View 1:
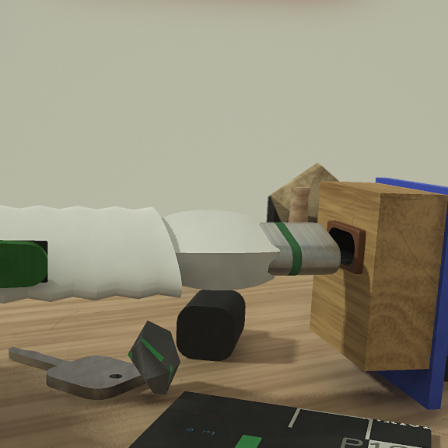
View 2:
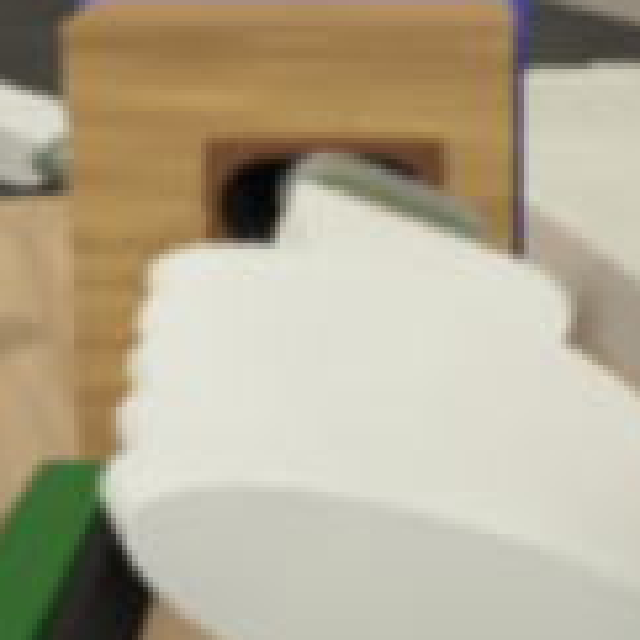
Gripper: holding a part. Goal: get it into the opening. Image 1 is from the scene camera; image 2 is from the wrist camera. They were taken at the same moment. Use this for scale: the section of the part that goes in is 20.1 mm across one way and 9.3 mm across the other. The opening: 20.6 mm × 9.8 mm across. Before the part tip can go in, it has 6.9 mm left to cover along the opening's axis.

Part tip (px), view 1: (326, 248)
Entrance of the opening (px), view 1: (340, 246)
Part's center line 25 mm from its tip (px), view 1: (245, 248)
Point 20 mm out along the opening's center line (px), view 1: (276, 245)
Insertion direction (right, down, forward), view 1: [0.97, 0.00, 0.26]
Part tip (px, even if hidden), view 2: (382, 218)
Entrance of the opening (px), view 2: (323, 205)
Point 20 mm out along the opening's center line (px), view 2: (309, 255)
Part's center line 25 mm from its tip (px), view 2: (398, 287)
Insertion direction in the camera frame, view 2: [0.00, -0.21, 0.98]
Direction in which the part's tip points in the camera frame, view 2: [-0.09, -0.21, 0.97]
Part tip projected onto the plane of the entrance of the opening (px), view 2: (384, 202)
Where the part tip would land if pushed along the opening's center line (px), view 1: (348, 248)

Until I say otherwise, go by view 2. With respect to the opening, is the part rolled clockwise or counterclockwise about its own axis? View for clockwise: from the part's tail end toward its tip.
Clockwise

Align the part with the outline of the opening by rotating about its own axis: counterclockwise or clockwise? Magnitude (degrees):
22 deg counterclockwise

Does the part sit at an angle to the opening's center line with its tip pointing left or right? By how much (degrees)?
5 deg left

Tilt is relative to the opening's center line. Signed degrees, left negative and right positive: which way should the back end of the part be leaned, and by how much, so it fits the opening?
-5°

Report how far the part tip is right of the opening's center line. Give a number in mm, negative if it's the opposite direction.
6

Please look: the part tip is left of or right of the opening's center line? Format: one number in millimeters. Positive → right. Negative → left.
6

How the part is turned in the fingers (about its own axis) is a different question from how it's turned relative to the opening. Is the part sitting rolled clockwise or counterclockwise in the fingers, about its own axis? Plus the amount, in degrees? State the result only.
22 deg clockwise

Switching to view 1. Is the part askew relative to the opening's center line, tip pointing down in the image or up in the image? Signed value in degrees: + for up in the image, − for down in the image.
1
